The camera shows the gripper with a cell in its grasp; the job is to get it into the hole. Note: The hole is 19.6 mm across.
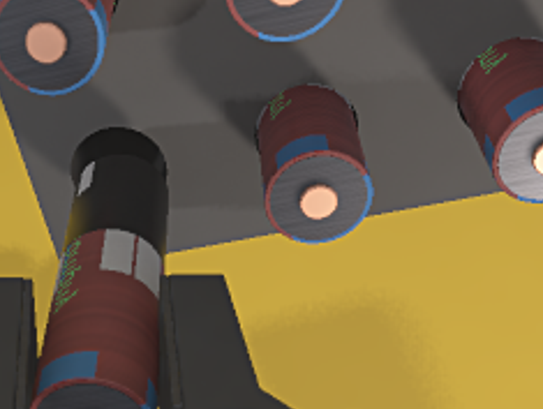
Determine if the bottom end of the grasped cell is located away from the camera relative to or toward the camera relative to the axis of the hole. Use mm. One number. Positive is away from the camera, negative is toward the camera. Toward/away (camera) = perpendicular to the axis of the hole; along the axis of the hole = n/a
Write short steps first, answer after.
Tip at (121, 196), hole at (118, 172)
Gap along the axis ≈ 10.1 mm
Pushed straight in, it lands at (125, 171)
Its miss has a component of 1.7 px toward the camera
Scale that way ≈ 4.45 px/mm
Offset = 1.7 / 4.45 = 0.4 mm
Final answer: -0.4
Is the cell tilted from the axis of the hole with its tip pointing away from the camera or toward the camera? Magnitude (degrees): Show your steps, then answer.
Tip at (121, 196)
50 mm back along its center line: (99, 360)
If it were straight, that would be at (99, 360)
The difference has a component of 0.0 px toward the camera
At about 5.01 px/mm, that's 0.0 / 5.01 = 0.0 mm
Its rear end leans asin(0.0 / 50) = 0° that way
Final answer: 0 degrees
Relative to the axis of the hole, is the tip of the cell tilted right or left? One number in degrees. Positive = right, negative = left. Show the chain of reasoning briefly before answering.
Tip at (121, 196)
50 mm back along its center line: (99, 360)
If it were straight, that would be at (99, 360)
The difference has a component of 0.0 px left
At about 6.53 px/mm, that's 0.0 / 6.53 = 0.0 mm
Its rear end leans asin(0.0 / 50) = 0° that way
Final answer: 0
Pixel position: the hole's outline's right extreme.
(166, 178)
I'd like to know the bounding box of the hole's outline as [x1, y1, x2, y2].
[70, 127, 166, 214]
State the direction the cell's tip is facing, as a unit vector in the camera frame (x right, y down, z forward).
[0.09, -0.64, 0.76]
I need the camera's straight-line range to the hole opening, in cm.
19.4 cm
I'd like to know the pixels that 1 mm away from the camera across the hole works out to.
4.4
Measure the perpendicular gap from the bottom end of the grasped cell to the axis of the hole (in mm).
1.4 mm
